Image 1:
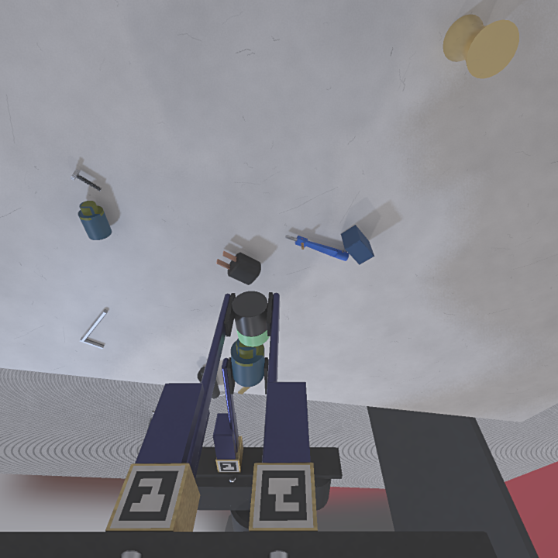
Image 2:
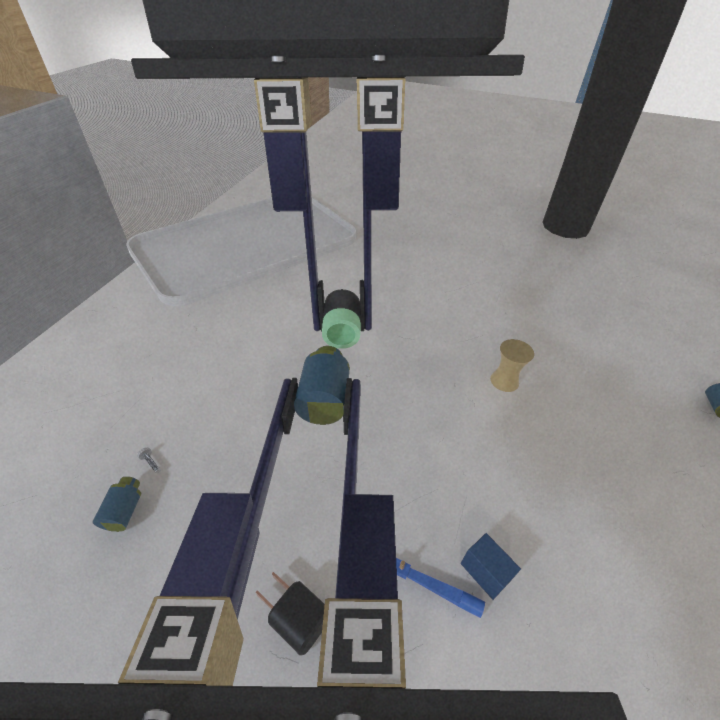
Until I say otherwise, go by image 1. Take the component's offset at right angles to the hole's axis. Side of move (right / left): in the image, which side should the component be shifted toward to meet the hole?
Right
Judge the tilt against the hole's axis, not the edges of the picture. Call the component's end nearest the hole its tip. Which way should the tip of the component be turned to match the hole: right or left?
Left
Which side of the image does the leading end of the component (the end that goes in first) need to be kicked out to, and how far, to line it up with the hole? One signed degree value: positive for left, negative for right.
4°
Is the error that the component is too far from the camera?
Yes
